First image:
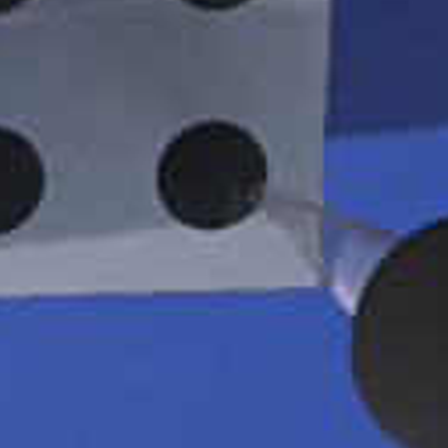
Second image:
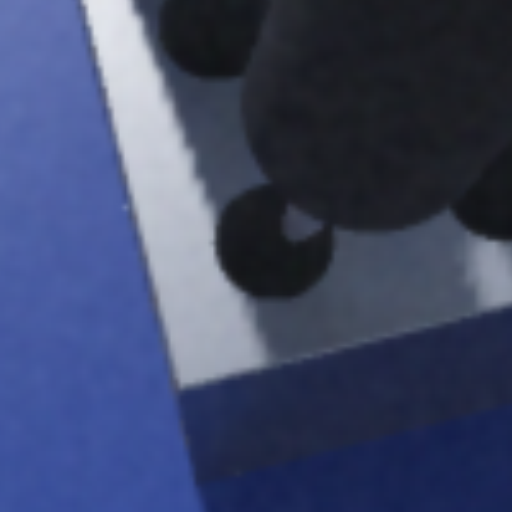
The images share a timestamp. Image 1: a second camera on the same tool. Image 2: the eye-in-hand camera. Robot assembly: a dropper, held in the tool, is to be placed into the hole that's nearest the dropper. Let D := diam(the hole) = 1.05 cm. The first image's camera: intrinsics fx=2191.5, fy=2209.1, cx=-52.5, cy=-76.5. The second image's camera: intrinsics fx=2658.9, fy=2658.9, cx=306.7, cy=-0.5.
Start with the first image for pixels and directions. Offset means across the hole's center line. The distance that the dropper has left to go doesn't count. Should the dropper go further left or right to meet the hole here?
left
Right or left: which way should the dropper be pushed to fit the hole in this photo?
It should be pushed to the left.
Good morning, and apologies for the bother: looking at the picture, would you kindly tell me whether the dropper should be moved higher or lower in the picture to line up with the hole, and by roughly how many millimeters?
Lower, by 1 mm
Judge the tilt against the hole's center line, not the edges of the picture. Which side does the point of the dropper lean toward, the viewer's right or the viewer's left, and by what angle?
The viewer's left, 6°
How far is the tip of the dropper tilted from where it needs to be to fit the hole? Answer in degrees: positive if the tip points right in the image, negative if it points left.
-6°
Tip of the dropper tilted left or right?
Left
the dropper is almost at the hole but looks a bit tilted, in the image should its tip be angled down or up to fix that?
its tip should be angled up.
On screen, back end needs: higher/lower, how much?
Lower, 5°
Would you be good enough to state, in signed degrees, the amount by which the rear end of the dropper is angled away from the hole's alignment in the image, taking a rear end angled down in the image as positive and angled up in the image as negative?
-5°
